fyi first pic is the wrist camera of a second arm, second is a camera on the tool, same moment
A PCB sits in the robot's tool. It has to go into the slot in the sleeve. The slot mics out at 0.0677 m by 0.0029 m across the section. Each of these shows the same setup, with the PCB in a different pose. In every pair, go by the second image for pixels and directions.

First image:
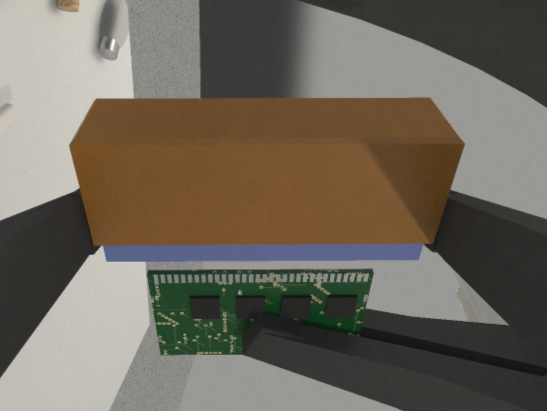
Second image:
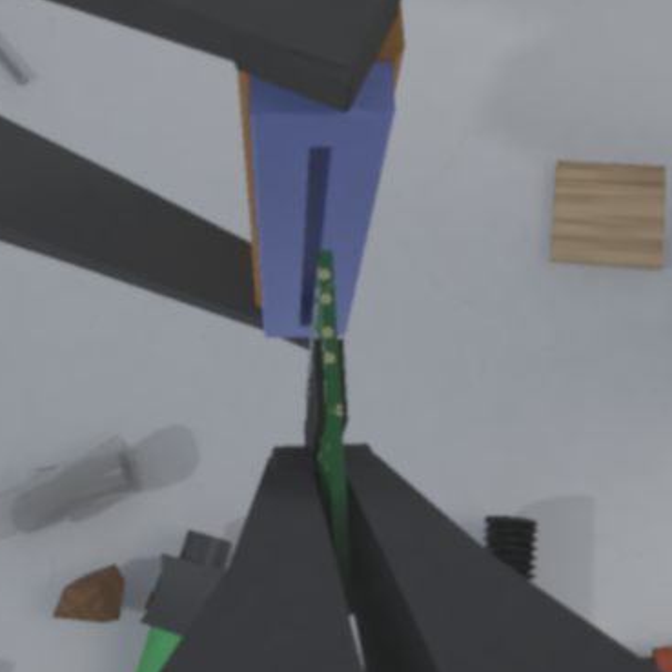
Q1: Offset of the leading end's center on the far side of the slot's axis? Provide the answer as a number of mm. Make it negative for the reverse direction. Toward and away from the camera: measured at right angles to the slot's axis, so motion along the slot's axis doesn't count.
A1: 0.0
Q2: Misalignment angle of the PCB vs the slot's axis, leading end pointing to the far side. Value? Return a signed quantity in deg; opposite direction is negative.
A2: 0
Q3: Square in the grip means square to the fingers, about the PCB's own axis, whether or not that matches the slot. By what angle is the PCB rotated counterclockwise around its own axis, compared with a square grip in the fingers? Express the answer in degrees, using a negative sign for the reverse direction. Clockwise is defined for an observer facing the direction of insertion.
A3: 0
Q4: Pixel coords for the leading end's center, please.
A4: [315, 337]
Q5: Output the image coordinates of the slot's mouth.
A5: [311, 257]
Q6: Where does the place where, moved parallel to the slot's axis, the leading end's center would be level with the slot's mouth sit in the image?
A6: [311, 257]
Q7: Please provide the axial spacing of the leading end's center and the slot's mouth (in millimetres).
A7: 13.5

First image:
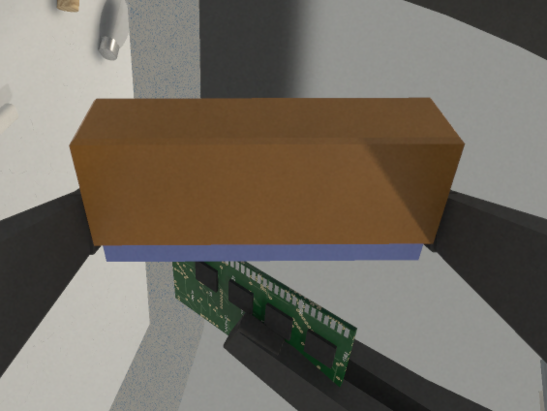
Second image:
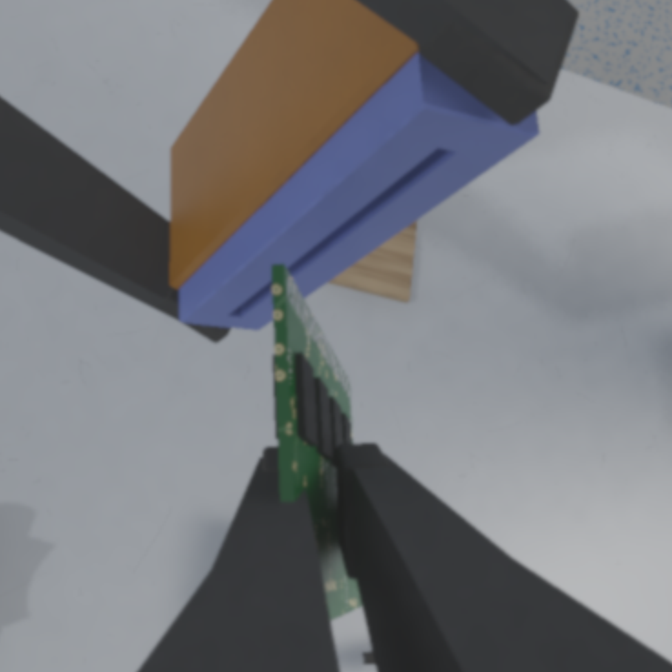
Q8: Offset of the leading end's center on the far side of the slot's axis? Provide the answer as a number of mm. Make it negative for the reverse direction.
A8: +2.6
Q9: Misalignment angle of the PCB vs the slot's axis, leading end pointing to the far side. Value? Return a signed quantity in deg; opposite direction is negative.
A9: -2
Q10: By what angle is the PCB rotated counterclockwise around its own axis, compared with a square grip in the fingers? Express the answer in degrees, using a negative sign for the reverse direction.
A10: +11
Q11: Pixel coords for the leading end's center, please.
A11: [319, 335]
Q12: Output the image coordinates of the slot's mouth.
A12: [317, 251]
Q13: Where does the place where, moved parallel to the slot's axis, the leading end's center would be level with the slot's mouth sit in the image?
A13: [315, 258]
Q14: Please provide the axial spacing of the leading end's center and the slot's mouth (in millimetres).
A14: 12.9
